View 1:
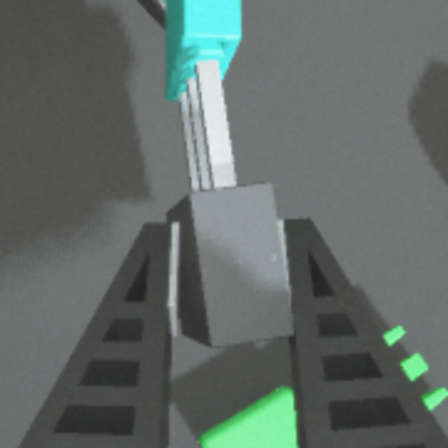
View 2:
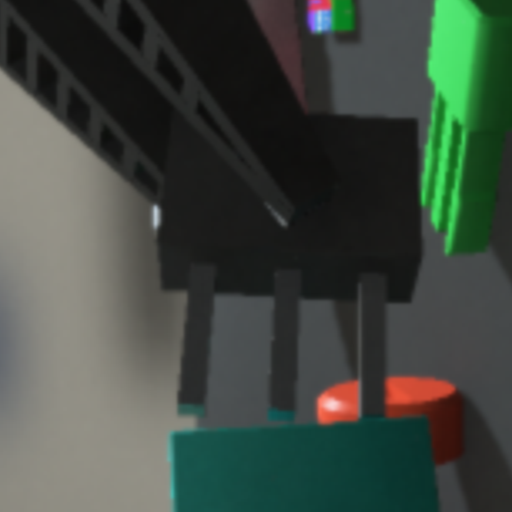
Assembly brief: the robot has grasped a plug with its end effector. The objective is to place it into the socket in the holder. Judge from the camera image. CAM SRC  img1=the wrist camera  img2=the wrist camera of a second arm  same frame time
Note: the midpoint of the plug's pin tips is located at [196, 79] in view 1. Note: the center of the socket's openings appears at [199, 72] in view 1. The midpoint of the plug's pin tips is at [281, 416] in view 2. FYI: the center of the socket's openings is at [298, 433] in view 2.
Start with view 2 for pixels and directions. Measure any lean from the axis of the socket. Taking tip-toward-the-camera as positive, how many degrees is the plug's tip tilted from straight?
8.6 degrees
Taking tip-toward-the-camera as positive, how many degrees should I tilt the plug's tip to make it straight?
-8.6 degrees
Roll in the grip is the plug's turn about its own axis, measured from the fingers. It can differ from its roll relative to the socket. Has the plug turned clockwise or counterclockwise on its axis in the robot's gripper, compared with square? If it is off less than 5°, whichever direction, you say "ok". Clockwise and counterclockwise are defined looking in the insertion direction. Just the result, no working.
Clockwise
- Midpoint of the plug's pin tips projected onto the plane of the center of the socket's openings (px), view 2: [282, 432]
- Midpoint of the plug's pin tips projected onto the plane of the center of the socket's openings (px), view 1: [196, 68]
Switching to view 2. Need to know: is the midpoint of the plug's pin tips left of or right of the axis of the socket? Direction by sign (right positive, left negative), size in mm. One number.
-2.0
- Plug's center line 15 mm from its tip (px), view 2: [285, 317]
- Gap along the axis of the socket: 2.3 mm
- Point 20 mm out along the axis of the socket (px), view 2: [286, 294]
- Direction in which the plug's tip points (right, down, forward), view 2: [-0.03, 0.75, -0.66]
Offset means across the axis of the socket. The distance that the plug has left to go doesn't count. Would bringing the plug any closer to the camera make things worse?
Yes
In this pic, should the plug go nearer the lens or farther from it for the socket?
Farther
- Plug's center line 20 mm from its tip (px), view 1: [211, 187]
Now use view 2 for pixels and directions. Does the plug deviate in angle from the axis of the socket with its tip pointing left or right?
Left
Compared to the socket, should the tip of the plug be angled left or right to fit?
Right.
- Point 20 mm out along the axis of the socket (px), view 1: [200, 176]
